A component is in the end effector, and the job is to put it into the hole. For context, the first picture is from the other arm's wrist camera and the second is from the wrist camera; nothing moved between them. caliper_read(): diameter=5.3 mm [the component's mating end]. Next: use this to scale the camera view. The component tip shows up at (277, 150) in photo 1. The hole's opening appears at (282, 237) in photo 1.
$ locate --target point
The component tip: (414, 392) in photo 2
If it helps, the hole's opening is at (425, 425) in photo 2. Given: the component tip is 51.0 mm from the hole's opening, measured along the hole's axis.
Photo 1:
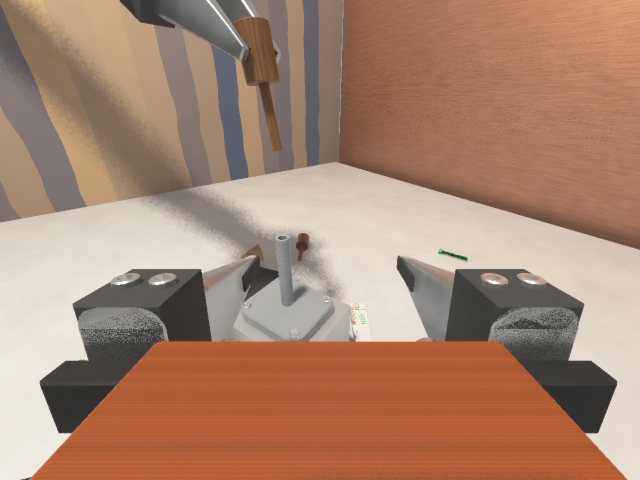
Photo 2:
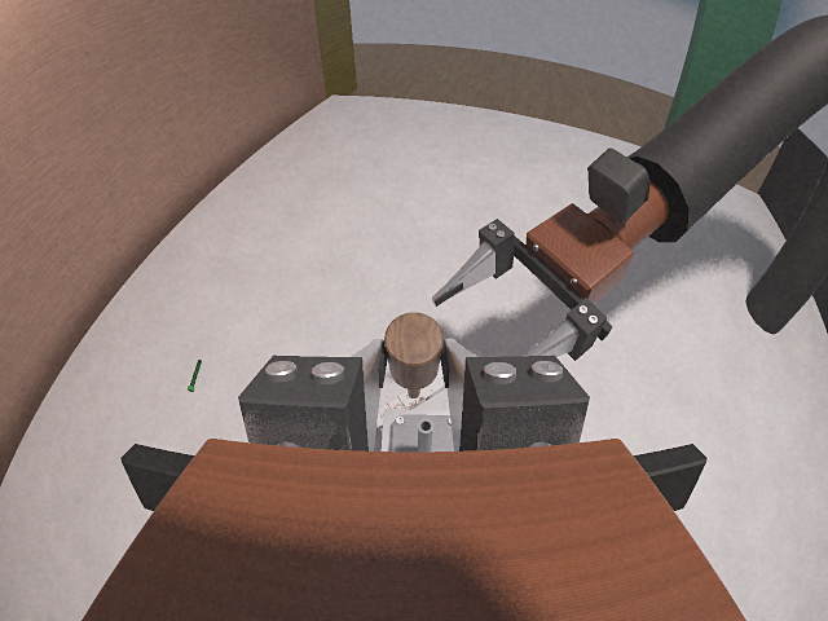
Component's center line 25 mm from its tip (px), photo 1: (267, 100)
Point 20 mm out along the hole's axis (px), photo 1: (279, 207)
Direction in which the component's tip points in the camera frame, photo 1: [0.14, 0.90, 0.40]
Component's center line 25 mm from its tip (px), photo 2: (414, 374)
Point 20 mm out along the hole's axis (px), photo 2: (426, 412)
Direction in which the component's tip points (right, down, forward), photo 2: [0.00, 0.47, 0.88]
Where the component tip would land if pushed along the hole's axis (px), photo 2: (415, 432)
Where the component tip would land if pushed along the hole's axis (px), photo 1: (283, 232)
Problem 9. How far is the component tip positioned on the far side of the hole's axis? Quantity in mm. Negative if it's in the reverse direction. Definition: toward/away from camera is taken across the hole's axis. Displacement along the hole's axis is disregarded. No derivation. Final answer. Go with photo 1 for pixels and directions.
7
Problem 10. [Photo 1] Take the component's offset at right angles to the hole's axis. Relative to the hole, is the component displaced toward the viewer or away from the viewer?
Away from the viewer
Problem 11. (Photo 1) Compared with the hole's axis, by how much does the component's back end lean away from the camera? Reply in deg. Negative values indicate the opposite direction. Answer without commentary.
6
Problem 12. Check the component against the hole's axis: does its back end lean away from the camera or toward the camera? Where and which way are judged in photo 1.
Away
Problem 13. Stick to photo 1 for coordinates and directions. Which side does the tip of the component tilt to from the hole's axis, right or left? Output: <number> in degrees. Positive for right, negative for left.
8
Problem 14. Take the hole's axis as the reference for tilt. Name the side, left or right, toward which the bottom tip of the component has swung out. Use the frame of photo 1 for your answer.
right
